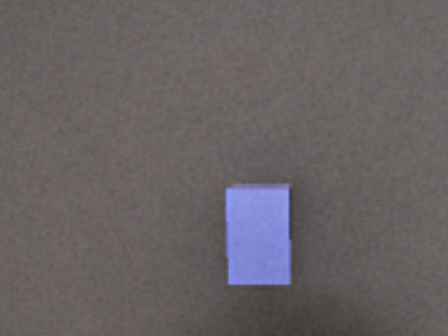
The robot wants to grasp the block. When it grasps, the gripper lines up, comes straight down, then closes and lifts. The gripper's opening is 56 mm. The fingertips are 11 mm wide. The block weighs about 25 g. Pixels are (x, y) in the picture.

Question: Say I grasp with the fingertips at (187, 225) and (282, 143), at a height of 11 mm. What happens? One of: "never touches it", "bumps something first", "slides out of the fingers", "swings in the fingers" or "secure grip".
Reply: slides out of the fingers
